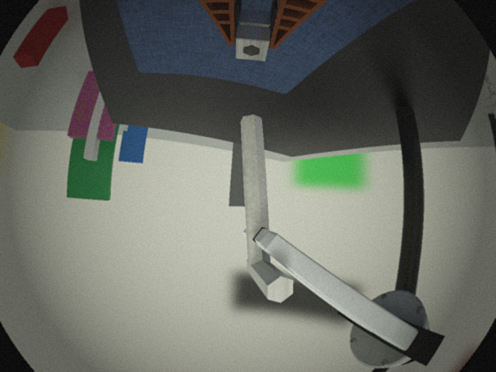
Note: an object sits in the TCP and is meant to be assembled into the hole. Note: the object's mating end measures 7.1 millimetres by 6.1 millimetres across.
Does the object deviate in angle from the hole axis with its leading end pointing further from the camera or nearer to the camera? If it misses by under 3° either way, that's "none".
Further
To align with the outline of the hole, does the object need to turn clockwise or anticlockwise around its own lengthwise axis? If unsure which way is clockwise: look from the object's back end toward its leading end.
Anticlockwise
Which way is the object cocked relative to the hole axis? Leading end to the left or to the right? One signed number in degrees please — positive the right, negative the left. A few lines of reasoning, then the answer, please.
Leading end at x=250, y=118
50 mm back along its center line: x=259, y=275
If it were straight, that would be at x=238, y=264
The difference has a component of 19.5 px to the right
At about 3.01 px/mm, that's 19.5 / 3.01 = 6.5 mm
Its back end leans asin(6.5 / 50) = 7° that way, so its leading end points to the left
Answer: -7
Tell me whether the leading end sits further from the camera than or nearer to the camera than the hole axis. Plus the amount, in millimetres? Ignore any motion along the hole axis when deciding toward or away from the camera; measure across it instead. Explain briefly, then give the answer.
Leading end at x=250, y=118, hole at x=251, y=50
Gap along the axis ≈ 33.7 mm
Pushed straight in, it lands at x=257, y=43
Its miss has a component of 7.6 px nearer to the camera
Scale that way ≈ 1.5 px/mm
Offset = 7.6 / 1.5 = 5.1 mm
Answer: 5.1 mm nearer
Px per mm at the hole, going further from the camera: 1.4
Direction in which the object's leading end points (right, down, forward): [-0.05, -0.99, 0.09]
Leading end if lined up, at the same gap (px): x=244, y=122
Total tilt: 12°
